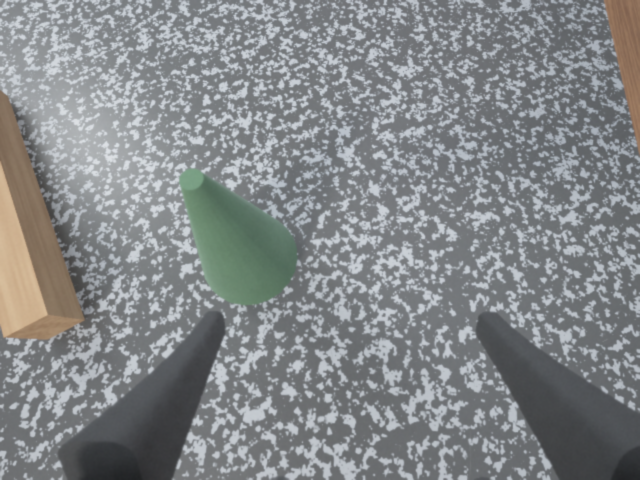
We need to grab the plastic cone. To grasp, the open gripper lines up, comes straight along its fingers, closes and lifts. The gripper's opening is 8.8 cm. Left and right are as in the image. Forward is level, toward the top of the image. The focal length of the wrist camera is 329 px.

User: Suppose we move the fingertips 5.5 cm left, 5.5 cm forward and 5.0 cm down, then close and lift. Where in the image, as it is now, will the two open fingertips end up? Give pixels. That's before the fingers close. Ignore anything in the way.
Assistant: [159, 227] and [319, 227]

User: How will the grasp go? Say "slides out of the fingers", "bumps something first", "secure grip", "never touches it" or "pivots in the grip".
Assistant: secure grip
